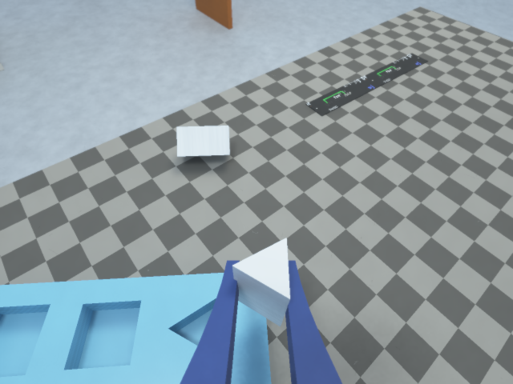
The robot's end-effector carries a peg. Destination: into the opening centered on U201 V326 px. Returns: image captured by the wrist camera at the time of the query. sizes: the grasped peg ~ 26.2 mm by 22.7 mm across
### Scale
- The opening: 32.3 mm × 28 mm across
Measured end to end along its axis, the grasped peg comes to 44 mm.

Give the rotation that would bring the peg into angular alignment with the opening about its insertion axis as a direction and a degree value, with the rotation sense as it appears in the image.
anticlockwise 4 deg
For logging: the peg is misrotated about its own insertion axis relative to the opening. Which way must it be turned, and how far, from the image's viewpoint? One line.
counterclockwise 4 degrees
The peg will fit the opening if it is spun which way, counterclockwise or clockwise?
counterclockwise
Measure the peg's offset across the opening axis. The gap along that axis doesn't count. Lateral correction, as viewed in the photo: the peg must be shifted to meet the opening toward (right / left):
Left
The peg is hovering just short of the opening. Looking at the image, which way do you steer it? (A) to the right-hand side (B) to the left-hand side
B
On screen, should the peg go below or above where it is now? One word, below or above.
below
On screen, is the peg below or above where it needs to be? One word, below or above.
above
